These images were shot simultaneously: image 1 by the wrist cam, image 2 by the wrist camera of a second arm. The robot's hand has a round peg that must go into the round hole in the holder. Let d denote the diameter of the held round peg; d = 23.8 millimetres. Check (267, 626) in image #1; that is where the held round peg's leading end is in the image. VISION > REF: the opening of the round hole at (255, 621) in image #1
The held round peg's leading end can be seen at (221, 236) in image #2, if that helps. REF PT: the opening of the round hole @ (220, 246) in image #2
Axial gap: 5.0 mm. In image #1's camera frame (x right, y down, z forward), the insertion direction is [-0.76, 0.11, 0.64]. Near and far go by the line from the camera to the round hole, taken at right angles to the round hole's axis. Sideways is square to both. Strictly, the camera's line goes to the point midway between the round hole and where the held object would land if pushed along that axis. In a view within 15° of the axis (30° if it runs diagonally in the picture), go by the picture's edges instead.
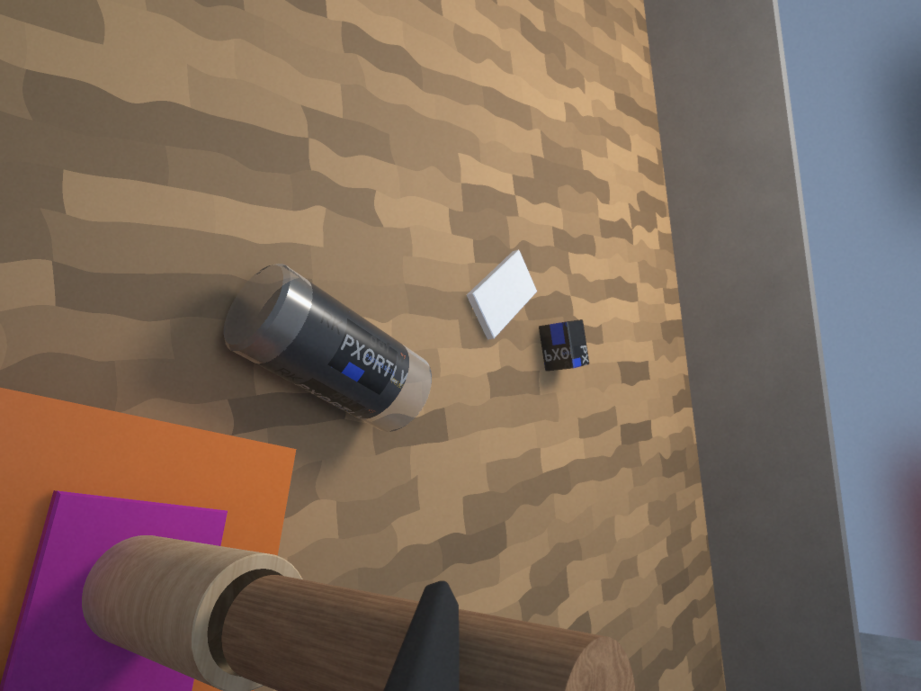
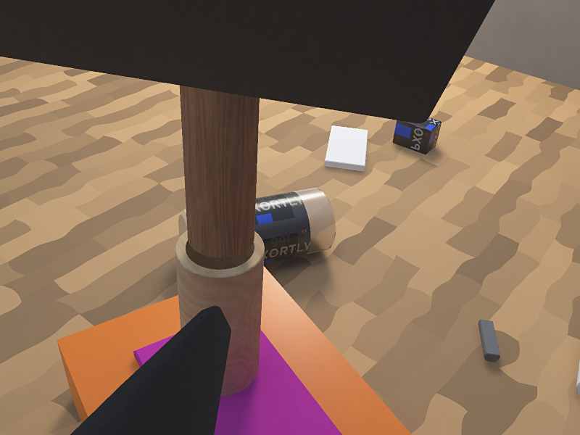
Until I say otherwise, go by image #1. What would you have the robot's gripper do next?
It's lined up and straight, so push it straight in.

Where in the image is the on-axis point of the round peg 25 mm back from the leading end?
(331, 644)

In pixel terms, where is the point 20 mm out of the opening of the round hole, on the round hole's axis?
(303, 634)

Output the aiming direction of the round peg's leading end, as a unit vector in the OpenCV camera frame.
[-0.76, 0.11, 0.64]

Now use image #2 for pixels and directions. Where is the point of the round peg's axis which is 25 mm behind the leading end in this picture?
(220, 177)

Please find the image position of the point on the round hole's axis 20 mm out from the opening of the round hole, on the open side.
(219, 201)

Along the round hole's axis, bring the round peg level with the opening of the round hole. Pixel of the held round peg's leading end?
(221, 246)

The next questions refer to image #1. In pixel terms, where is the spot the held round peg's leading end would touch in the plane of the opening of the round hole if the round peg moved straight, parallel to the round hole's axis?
(255, 622)

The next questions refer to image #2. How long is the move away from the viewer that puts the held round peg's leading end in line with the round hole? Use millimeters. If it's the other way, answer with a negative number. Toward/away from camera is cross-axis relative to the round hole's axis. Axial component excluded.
+0.2
